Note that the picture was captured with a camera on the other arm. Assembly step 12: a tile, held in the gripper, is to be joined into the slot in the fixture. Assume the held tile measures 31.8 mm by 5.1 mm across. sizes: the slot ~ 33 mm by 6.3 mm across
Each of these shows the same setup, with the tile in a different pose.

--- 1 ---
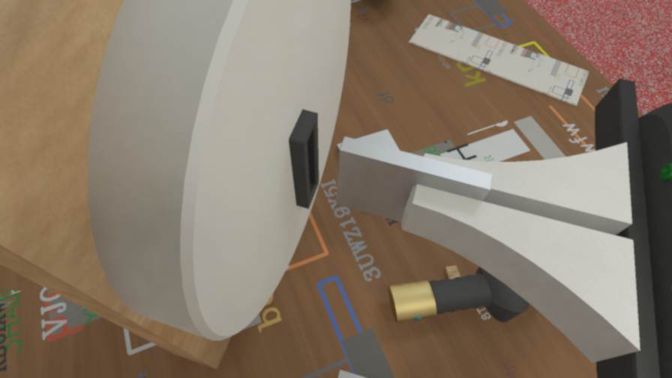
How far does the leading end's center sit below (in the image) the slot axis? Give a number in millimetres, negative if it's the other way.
0.0

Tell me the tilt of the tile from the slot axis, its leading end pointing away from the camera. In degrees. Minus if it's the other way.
0.0

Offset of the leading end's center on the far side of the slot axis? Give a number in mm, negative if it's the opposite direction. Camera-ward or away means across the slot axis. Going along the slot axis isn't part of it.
0.0

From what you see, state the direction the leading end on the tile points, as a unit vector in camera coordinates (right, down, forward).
[-0.95, -0.27, 0.14]

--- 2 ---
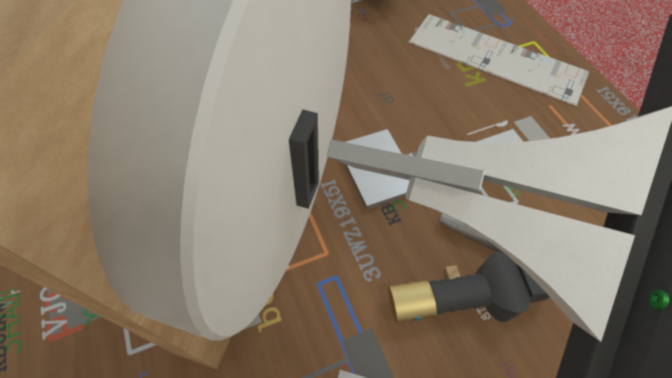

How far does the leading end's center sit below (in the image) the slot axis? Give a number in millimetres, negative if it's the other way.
-6.0

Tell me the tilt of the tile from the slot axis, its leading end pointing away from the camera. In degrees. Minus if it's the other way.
9.9

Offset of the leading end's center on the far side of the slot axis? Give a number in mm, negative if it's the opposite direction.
2.4

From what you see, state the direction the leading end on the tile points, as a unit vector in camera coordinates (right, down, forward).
[-0.92, -0.23, 0.31]
